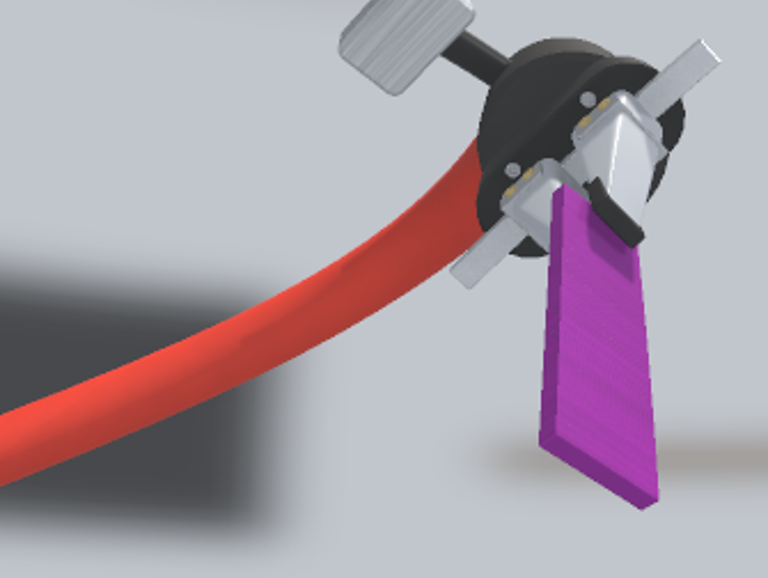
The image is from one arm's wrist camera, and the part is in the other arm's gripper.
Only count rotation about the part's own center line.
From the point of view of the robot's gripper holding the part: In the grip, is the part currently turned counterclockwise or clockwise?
clockwise
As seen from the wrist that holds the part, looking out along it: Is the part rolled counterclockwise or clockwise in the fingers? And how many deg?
5.1° clockwise
